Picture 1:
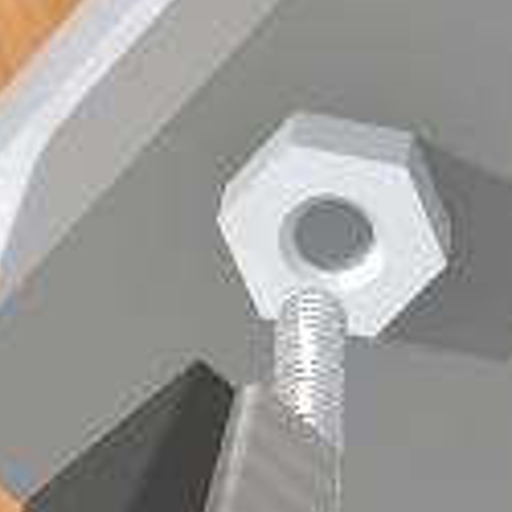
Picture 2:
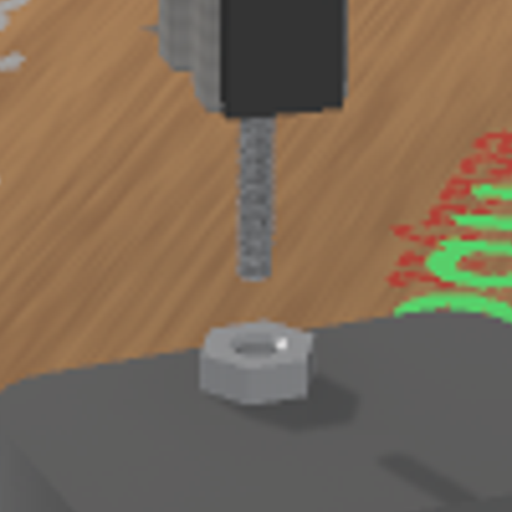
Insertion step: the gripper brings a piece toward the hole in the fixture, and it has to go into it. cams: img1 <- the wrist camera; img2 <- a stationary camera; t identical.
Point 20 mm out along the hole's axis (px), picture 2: (257, 175)
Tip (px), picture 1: (312, 314)
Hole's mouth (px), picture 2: (257, 344)
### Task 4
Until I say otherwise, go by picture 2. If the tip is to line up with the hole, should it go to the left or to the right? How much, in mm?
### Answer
0 mm
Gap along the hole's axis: 8 mm
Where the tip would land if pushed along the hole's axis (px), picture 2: (254, 343)
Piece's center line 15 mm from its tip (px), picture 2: (256, 150)
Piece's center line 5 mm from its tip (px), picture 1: (309, 365)
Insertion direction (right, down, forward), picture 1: [-0.04, -0.57, 0.82]
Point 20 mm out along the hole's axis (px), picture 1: (299, 423)
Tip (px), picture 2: (254, 273)
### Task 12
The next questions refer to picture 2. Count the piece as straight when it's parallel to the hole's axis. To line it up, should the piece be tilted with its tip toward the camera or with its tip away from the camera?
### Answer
Tilt it 5° with its tip toward the camera.
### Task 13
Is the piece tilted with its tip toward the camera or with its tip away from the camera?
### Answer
It's tilted 5° with its tip away from the camera.
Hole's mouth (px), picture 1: (332, 243)
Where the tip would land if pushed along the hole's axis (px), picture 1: (326, 243)
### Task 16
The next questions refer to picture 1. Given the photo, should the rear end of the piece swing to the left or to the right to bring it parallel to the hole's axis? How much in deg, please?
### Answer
Left, 4°
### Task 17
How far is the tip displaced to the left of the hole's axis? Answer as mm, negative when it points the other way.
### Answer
0
